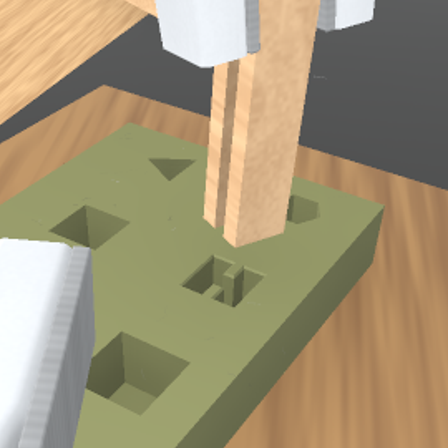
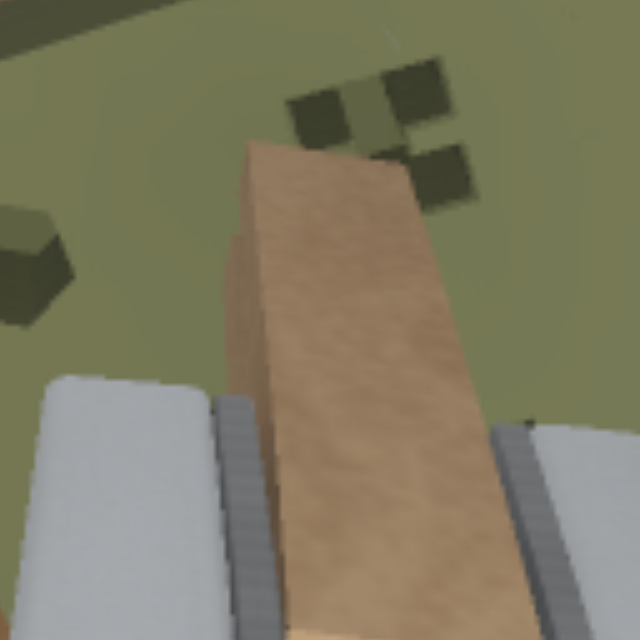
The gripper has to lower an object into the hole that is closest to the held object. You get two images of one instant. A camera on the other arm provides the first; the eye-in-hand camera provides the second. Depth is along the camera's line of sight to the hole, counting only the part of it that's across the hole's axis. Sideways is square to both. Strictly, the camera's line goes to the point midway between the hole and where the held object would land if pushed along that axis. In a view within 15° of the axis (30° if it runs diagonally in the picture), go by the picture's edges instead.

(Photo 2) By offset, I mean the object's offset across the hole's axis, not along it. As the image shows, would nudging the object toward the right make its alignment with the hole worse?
No

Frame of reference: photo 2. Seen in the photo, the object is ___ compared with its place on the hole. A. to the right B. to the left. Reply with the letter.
B

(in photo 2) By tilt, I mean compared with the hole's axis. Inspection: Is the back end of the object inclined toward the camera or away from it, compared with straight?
The back end is inclined 2° toward the camera.

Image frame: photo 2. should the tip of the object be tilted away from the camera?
no

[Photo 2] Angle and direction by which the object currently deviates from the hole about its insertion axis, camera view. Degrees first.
26° clockwise

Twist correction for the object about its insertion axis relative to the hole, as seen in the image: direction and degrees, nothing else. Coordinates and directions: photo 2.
counterclockwise 26°

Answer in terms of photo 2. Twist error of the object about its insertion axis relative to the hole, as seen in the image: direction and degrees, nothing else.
clockwise 26°
